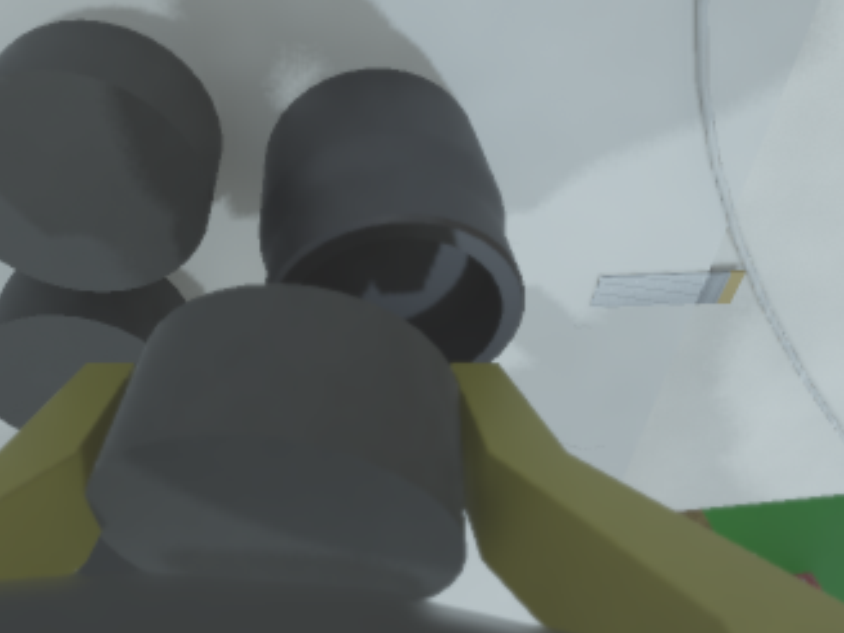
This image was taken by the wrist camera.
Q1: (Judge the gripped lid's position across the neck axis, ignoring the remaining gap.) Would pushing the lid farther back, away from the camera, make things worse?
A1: Yes

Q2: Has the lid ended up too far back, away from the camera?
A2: Yes

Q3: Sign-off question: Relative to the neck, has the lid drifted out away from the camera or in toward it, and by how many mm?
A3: Out away from the camera, 2.8 mm

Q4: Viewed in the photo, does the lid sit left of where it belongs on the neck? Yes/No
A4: Yes

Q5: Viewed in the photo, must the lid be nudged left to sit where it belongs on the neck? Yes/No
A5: No

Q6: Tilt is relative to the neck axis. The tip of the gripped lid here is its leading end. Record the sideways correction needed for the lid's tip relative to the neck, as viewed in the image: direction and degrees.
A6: Left, 8.2°

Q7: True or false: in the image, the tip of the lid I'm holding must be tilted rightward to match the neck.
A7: False

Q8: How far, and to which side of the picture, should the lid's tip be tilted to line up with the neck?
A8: 8.2° to the left
